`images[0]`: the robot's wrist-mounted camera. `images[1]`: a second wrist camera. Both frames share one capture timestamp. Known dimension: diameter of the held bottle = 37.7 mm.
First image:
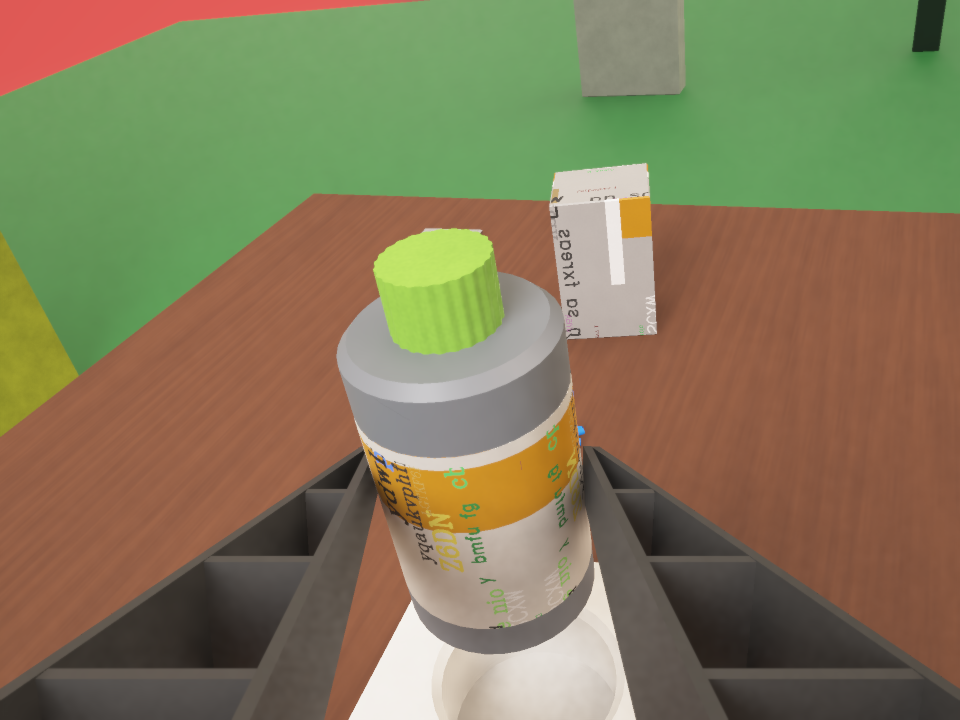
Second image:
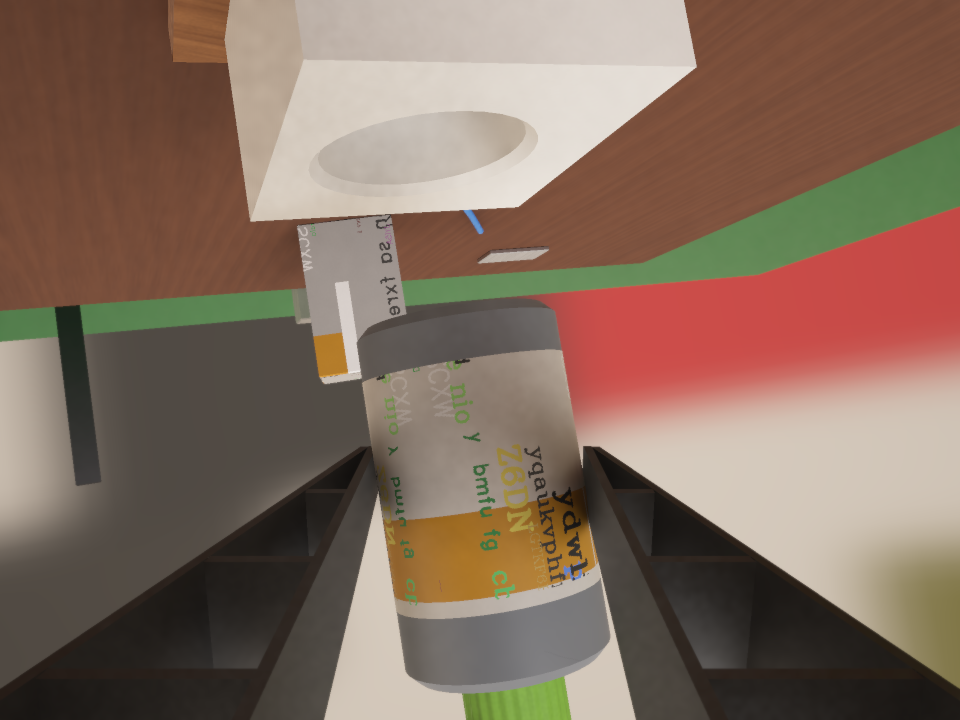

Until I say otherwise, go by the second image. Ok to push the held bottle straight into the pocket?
Yes. It's lined up and straight, so slide it straight in.
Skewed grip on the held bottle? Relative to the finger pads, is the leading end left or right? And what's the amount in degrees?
left, 9.2°
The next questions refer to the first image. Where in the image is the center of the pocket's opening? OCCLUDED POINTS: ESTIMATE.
[526, 672]
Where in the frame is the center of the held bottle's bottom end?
[503, 581]
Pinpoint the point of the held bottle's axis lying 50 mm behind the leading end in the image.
[461, 387]
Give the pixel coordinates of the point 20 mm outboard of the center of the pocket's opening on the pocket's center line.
[514, 616]
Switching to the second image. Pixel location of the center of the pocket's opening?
[424, 159]
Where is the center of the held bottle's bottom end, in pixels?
[454, 318]
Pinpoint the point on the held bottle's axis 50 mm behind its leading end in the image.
[497, 585]
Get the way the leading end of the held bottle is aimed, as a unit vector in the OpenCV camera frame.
[-0.16, -0.98, 0.09]
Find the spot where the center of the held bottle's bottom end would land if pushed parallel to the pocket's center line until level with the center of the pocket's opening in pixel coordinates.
[428, 158]
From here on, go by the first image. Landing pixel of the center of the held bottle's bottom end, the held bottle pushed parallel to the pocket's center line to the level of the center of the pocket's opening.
[523, 672]
